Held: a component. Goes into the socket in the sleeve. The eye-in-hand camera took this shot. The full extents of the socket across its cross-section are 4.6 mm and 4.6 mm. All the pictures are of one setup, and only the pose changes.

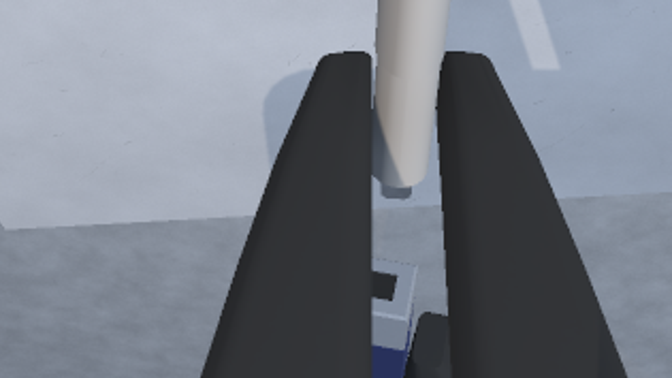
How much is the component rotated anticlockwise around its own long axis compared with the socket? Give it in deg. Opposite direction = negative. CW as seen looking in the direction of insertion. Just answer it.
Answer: 7.6
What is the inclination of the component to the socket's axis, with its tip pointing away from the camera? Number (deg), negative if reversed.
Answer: 0.0
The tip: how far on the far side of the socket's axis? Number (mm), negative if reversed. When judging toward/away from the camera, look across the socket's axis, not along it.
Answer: -4.2

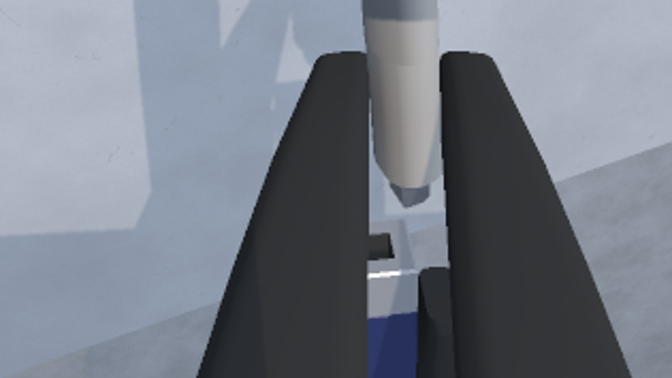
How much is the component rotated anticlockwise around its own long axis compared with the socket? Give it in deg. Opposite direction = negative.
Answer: 15.5
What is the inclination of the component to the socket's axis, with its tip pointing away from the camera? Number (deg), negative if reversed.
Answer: 0.3
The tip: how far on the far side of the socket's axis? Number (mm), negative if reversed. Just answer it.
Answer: 1.1

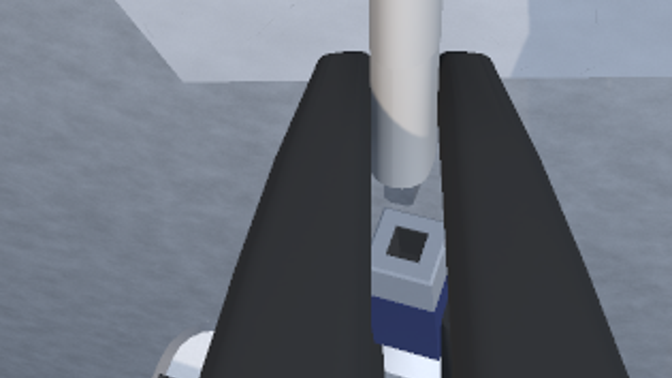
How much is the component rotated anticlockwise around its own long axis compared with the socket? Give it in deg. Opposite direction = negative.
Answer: 2.2
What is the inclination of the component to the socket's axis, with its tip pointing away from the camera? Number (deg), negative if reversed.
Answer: -12.1
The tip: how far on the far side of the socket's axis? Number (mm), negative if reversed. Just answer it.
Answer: -0.1

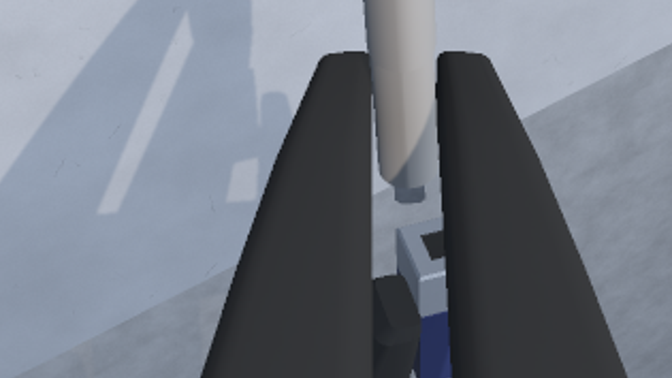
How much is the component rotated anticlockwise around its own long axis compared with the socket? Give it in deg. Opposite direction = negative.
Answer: -17.5
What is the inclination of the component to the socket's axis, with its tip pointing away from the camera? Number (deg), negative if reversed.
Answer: 0.7
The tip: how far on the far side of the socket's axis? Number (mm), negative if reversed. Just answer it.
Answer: -1.7

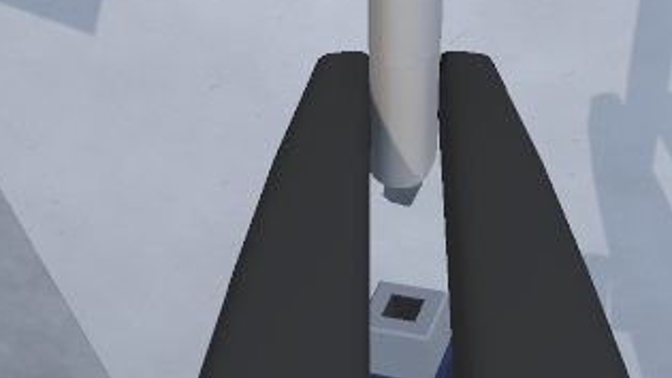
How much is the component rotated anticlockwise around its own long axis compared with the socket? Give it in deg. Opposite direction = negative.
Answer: -2.5
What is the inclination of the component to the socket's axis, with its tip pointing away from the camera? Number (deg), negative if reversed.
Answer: 10.6
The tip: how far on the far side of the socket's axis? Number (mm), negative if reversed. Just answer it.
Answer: 2.6

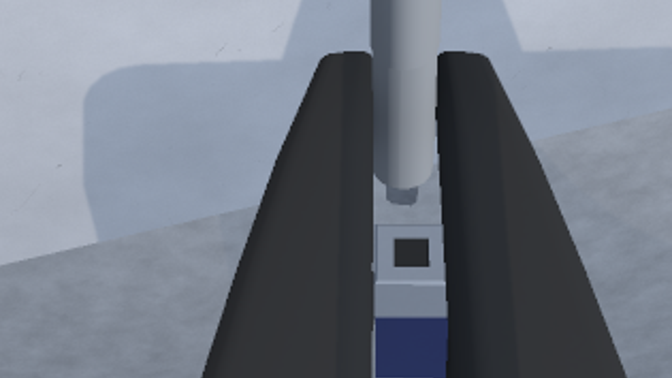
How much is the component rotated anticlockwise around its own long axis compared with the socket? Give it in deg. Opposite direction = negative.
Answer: -7.3
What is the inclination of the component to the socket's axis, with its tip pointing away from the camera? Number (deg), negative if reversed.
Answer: -5.1
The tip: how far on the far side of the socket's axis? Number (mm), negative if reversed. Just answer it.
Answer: 0.6

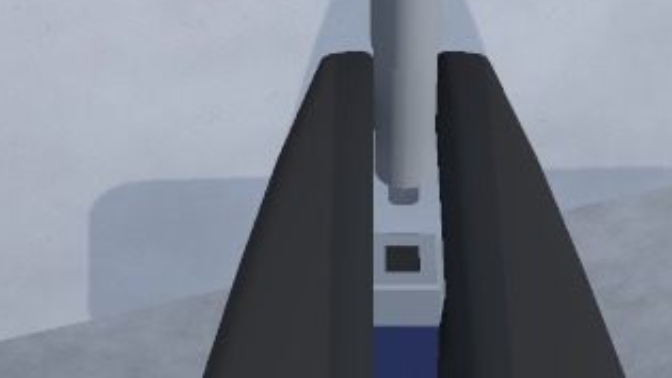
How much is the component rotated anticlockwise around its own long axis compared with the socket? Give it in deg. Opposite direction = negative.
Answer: 0.0
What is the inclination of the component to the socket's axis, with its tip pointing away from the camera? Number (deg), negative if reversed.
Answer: 0.0
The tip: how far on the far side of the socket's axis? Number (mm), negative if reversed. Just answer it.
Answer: 0.0

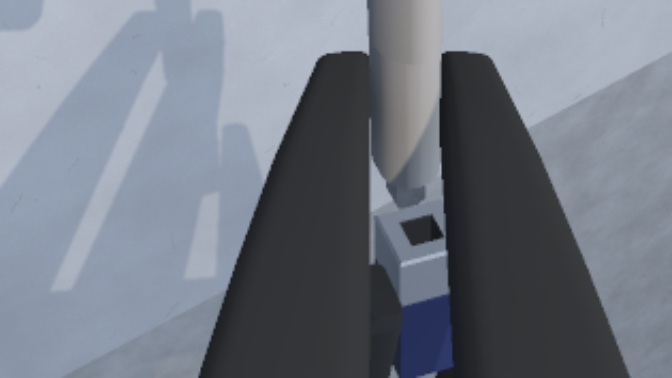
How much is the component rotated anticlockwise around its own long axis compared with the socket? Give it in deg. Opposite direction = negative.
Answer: 1.0
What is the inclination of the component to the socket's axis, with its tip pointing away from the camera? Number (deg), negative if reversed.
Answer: 0.0
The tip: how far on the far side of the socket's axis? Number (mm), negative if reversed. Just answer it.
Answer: -1.4
